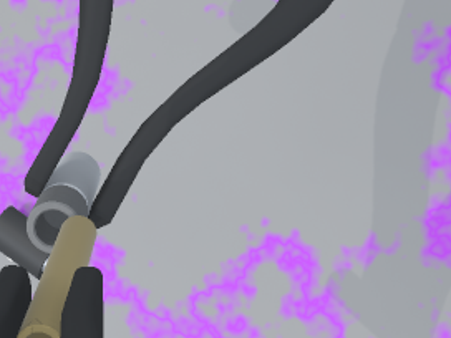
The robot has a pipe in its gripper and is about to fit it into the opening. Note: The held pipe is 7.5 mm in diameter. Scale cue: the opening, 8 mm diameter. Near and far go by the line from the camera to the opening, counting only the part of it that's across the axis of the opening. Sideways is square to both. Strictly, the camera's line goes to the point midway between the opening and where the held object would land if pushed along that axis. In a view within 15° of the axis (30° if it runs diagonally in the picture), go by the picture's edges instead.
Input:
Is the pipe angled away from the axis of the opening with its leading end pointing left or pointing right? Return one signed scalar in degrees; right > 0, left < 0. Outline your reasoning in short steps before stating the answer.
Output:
Leading end at [78, 232]
30 mm back along its center line: [59, 289]
If it were straight, that would be at [59, 288]
The difference has a component of 0.6 px right
At about 5.78 px/mm, that's 0.6 / 5.78 = 0.1 mm
Its back end leans asin(0.1 / 30) = 0° that way
Final answer: 0
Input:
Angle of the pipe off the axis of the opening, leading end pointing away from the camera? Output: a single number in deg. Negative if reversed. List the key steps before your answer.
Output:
If it were straight, the pipe would be seen about 20° from end-on
It's seen about 20° from end-on
Its back end leans 20 - 20 = 0°
Final answer: 0
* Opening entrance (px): [54, 228]
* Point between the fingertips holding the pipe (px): [54, 311]
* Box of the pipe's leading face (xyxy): [60, 215, 96, 249]
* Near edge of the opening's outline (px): [60, 211]
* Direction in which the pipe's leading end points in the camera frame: [0.00, -0.38, 0.92]
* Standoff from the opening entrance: 2.1 mm
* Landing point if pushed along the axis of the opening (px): [79, 229]
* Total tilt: 0 deg
